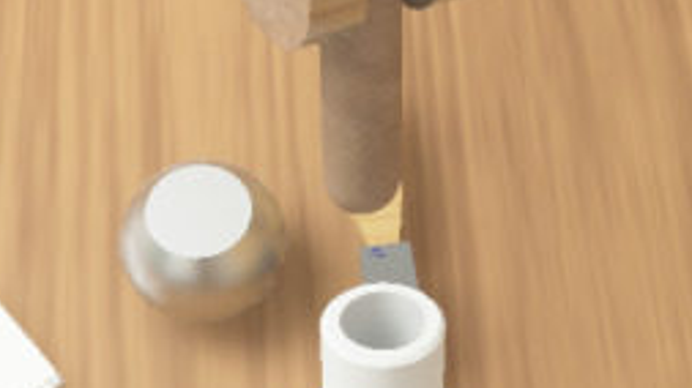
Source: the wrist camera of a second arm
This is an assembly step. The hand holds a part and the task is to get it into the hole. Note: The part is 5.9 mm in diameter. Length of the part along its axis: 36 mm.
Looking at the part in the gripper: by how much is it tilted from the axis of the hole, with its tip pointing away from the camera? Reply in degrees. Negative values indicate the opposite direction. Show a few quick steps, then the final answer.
If it were straight, the part would be seen about 53° from end-on
It's seen about 54° from end-on
Its rear end leans 54 - 53 = 1° away from the camera, so its tip points toward the camera
Answer: -1
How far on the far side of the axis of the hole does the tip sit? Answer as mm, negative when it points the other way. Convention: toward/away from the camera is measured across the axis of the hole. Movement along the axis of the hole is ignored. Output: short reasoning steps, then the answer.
Tip at (362, 206), hole at (383, 320)
Gap along the axis ≈ 5.8 mm
Pushed straight in, it lands at (362, 265)
Its miss has a component of 54.3 px away from the camera
Scale that way ≈ 8.55 px/mm
Offset = 54.3 / 8.55 = 6.4 mm
Answer: 6.4
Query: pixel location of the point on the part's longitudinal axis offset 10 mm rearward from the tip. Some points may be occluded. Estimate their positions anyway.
(361, 95)
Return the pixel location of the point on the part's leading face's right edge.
(379, 206)
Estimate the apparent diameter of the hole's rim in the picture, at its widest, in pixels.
88 px
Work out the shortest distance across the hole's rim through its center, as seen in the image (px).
59 px
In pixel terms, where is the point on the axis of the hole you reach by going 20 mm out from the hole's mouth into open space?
(383, 96)
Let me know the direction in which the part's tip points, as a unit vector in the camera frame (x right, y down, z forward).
[-0.01, 0.82, 0.57]
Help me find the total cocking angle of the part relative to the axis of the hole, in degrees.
1 degree
